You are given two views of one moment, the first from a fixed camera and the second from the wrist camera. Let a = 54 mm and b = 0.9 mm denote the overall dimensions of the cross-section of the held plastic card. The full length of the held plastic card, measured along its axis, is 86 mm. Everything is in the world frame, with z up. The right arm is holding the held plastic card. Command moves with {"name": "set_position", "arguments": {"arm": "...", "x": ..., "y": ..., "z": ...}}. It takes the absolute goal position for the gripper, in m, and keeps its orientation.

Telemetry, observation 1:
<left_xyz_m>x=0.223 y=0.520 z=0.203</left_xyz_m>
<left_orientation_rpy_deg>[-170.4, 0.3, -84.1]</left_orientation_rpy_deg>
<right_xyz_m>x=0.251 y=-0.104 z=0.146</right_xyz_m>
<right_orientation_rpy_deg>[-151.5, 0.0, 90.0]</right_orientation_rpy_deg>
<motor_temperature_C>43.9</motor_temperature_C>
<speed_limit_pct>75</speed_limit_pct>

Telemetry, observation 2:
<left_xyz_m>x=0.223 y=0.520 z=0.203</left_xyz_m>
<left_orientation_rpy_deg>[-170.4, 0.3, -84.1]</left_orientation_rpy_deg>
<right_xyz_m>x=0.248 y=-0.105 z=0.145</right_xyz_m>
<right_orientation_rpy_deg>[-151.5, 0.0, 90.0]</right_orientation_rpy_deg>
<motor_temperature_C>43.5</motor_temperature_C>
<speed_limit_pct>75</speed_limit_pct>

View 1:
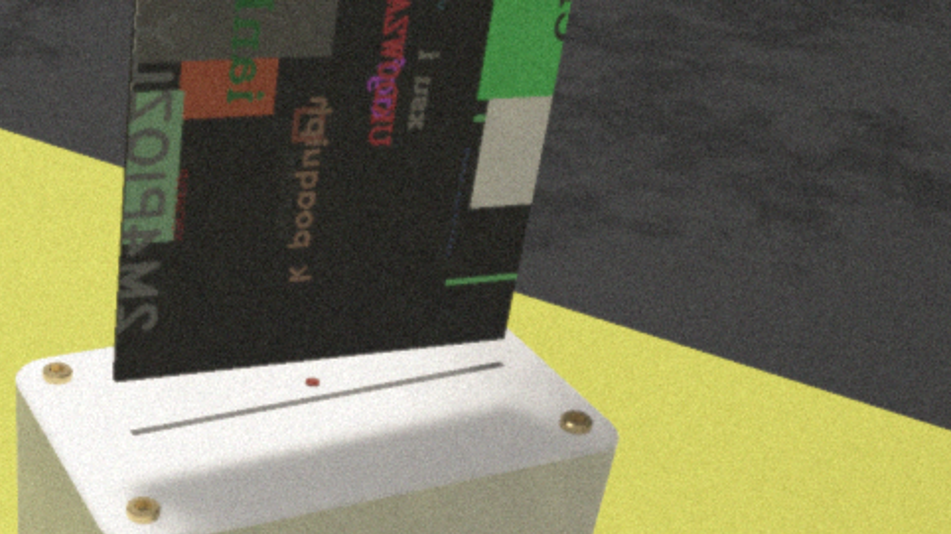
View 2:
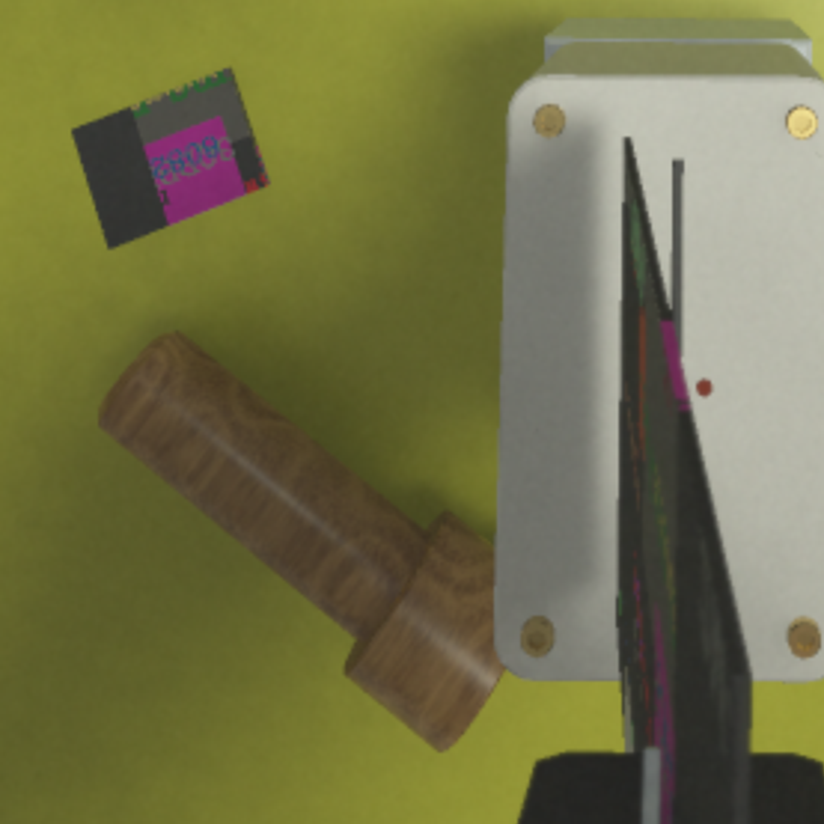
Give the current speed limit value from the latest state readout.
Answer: 75%

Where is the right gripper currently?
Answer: x=0.248 y=-0.105 z=0.145

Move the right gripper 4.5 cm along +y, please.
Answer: {"name": "set_position", "arguments": {"arm": "right", "x": 0.248, "y": -0.060, "z": 0.145}}
